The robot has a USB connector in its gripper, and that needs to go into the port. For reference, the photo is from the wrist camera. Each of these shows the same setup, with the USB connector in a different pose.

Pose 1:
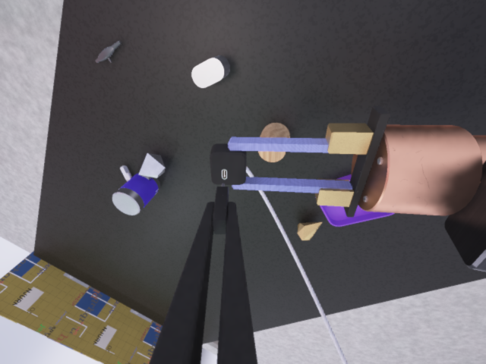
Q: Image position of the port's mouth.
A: [224, 174]

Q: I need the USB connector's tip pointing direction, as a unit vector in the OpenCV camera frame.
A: [-0.02, -0.60, 0.80]

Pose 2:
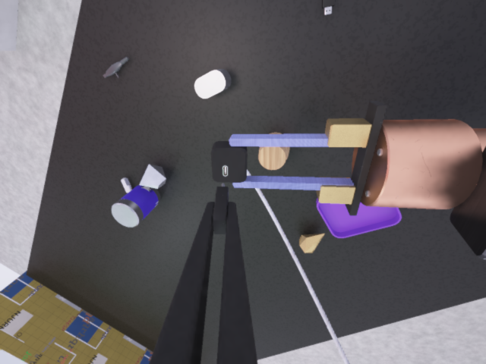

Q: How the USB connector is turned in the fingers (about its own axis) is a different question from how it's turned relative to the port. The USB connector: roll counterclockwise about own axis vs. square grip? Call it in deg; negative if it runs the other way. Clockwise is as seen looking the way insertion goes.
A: 0

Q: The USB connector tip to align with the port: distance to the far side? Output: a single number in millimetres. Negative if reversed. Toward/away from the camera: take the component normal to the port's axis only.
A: -3.9

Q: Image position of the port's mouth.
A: [225, 170]

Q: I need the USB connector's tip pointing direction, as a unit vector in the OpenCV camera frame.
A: [-0.02, -0.60, 0.80]

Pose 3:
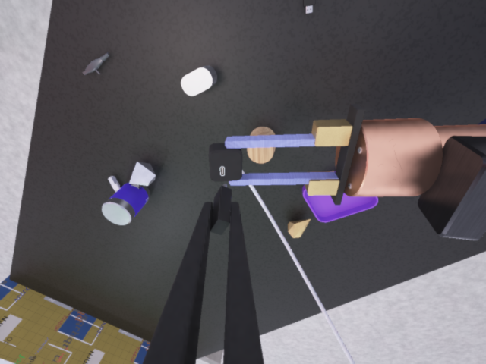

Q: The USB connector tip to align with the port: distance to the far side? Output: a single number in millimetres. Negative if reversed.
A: 4.6

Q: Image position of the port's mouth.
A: [222, 171]

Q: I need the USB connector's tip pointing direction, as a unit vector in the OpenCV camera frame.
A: [-0.02, -0.60, 0.80]

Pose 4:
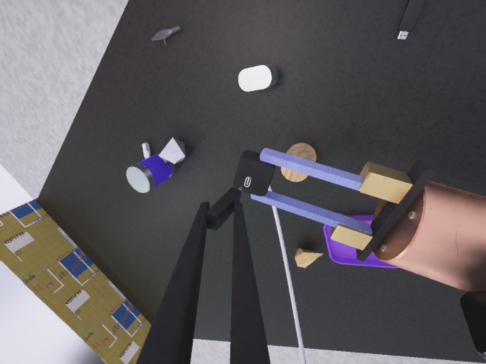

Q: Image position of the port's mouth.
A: [247, 181]

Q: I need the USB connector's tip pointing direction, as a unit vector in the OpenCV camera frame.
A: [0.45, -0.45, 0.77]

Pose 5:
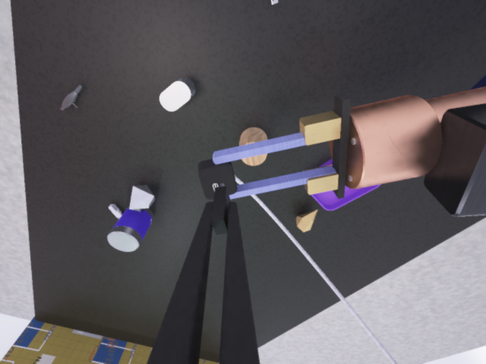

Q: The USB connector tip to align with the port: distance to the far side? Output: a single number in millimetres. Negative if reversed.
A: 11.7

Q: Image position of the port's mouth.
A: [216, 188]

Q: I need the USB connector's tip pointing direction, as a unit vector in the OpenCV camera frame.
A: [-0.02, -0.60, 0.80]

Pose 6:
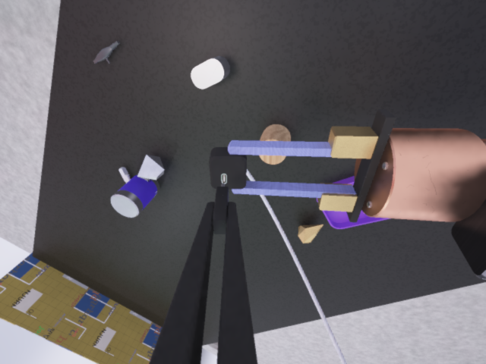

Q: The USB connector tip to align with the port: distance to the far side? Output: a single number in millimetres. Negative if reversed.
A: 0.0

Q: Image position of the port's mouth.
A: [224, 178]

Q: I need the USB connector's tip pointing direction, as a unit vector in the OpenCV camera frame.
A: [-0.02, -0.60, 0.80]

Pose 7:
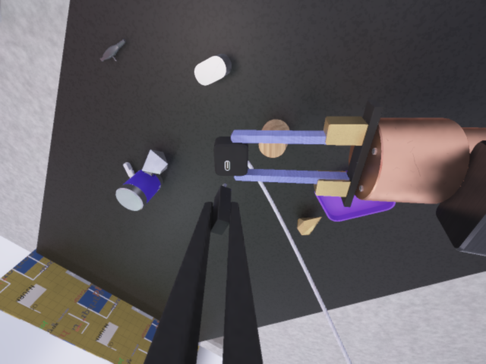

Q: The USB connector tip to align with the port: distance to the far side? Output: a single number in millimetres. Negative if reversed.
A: -0.9

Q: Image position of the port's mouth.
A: [227, 165]

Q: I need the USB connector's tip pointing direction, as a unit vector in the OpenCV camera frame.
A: [-0.02, -0.60, 0.80]
